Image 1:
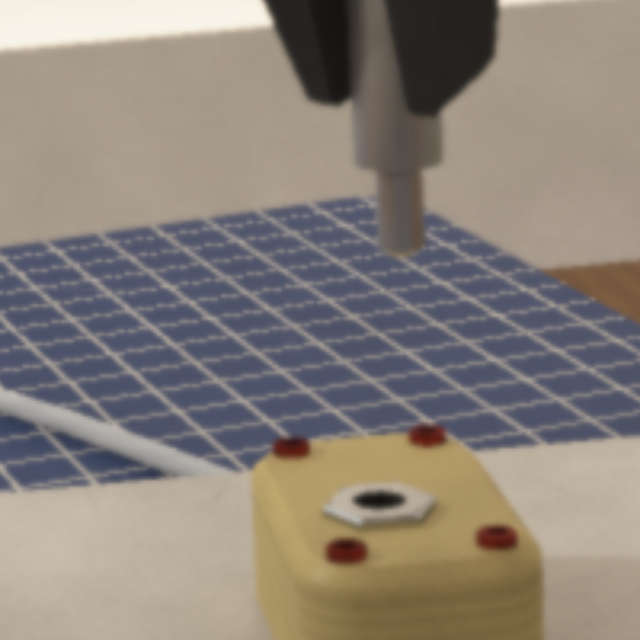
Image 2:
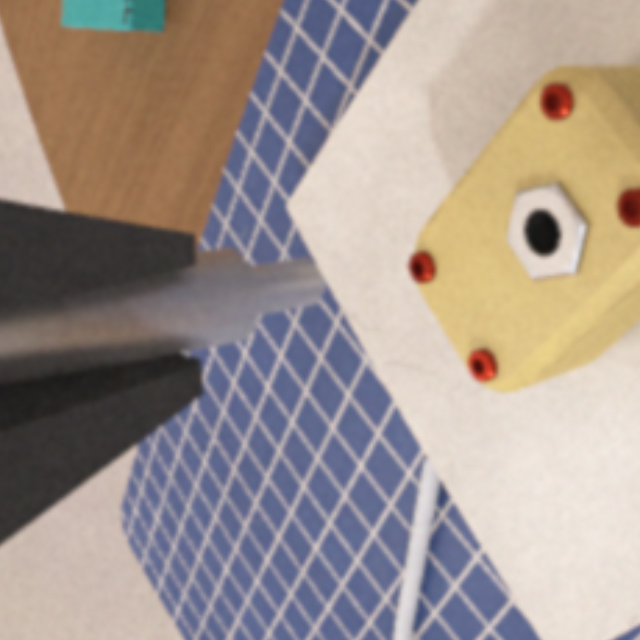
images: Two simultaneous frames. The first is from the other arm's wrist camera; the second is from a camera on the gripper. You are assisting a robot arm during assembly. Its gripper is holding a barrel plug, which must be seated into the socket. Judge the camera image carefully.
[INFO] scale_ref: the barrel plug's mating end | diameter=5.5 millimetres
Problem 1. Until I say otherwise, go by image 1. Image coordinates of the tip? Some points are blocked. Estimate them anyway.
(401, 252)
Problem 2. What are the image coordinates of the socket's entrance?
(379, 500)
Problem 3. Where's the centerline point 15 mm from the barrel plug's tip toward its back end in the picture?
(397, 127)
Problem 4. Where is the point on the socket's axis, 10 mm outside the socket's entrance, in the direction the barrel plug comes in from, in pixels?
(376, 417)
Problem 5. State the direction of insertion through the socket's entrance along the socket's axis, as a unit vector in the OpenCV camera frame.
[0.07, 0.97, 0.24]
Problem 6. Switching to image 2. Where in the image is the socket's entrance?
(542, 232)
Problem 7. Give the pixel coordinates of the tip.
(314, 280)
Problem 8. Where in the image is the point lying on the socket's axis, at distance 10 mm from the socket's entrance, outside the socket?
(486, 244)
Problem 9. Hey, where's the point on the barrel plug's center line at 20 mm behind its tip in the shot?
(160, 306)
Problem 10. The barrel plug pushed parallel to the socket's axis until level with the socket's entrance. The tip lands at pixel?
(471, 250)
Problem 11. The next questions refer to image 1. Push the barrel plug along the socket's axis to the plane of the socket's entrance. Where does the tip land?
(408, 461)
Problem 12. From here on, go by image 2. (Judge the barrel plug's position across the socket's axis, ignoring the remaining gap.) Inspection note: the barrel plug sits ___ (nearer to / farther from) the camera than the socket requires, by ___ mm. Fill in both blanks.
Farther from, 13.0 mm
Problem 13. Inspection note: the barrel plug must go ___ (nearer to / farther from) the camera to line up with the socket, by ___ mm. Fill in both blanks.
Nearer to, 13.0 mm
